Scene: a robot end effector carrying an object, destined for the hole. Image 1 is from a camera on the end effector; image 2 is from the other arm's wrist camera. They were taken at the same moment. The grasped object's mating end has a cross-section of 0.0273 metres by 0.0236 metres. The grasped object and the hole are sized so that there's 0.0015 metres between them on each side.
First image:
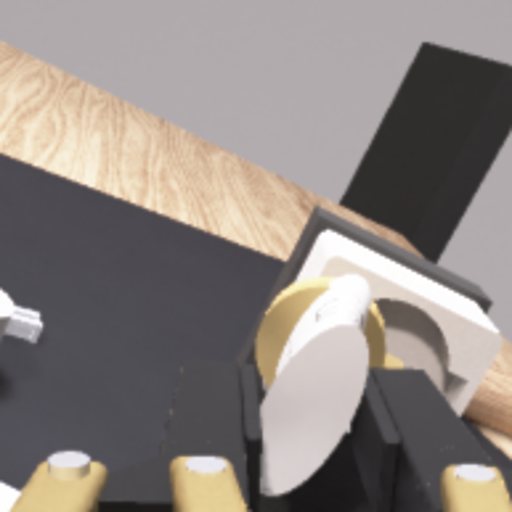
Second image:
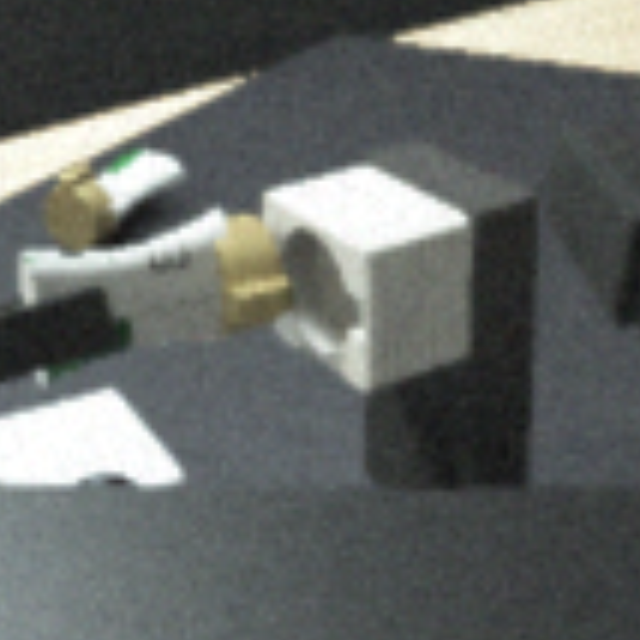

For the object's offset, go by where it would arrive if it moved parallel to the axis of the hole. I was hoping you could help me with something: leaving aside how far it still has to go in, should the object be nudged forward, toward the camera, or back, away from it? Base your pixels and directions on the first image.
back
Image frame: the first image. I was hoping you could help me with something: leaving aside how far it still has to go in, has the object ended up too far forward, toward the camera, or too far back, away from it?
forward
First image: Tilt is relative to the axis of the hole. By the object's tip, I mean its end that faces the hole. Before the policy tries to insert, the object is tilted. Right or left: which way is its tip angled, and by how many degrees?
Right, 5 degrees
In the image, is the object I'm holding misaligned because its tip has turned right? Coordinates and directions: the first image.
Yes
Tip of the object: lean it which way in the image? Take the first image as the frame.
Left
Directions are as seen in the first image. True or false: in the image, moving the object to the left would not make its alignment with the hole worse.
False
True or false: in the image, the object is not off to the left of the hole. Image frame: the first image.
False
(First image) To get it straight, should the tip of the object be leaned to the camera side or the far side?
Lean it 5° to the camera side.
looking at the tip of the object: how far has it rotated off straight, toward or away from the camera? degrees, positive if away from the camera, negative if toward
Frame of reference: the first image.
+5°
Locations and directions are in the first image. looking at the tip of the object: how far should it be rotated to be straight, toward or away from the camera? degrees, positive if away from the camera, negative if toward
-5°
